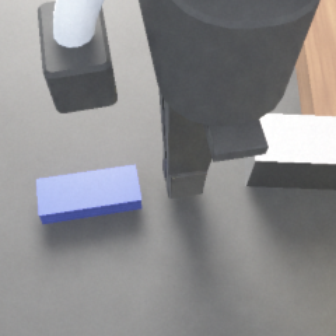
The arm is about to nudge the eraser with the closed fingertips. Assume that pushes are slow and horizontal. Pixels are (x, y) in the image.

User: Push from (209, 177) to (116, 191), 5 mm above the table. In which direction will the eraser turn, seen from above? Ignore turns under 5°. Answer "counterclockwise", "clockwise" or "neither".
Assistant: neither
